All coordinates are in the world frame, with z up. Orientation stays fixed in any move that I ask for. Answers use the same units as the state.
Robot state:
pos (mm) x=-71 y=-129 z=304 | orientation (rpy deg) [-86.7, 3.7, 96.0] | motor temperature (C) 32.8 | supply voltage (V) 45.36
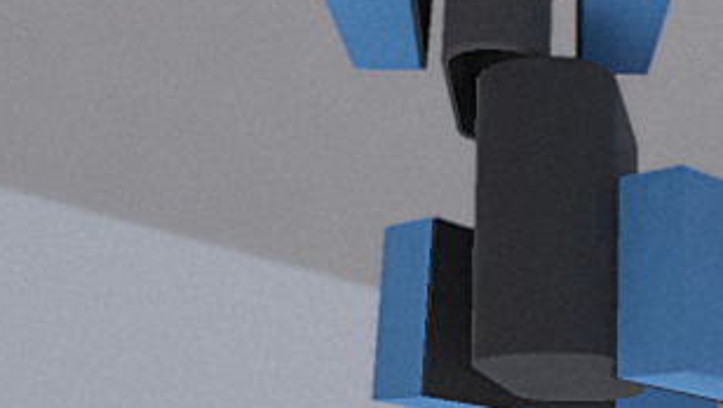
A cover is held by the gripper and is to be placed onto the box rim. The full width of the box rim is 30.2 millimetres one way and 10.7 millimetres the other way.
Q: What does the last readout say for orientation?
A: [-86.7, 3.7, 96.0]
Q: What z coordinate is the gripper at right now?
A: 304 mm
